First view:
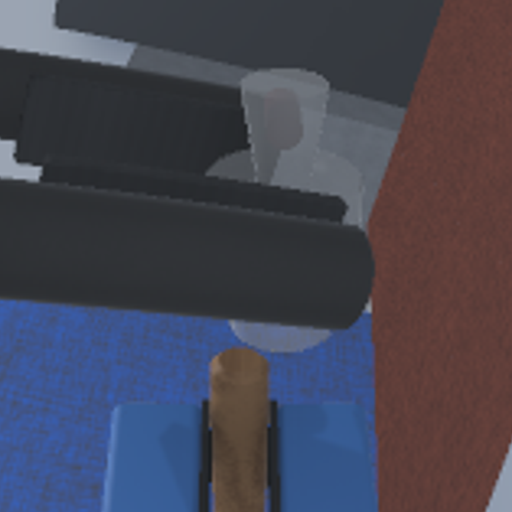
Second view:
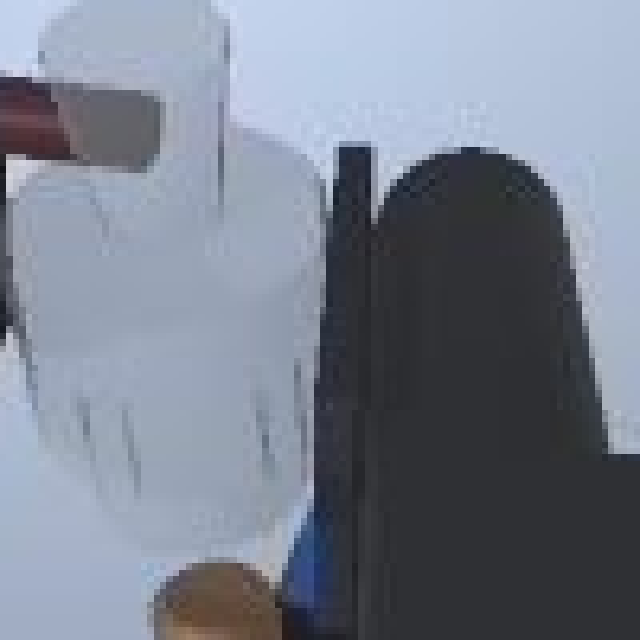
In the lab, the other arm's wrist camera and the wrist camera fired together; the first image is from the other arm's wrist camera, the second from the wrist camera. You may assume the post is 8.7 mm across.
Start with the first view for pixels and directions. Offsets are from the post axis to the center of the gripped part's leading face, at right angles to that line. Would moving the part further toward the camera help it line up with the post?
Yes

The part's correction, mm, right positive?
-6 mm
